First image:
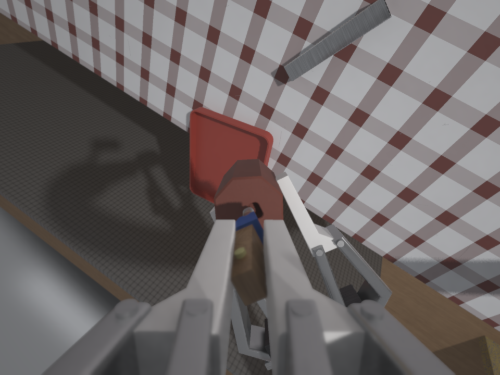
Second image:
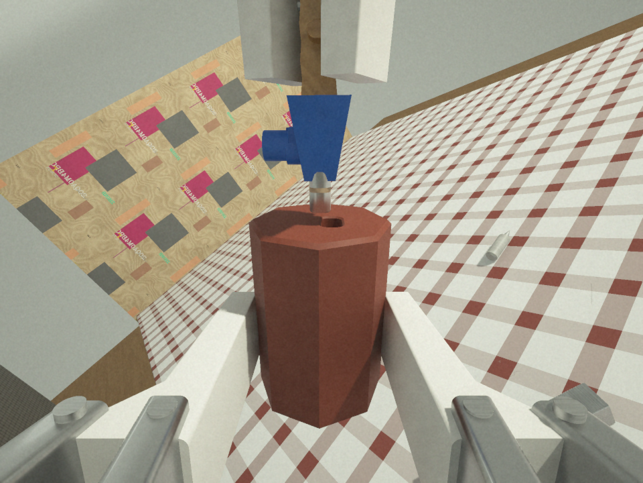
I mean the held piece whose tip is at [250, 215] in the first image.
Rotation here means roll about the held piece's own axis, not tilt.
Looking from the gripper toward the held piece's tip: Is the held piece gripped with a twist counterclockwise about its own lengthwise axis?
yes
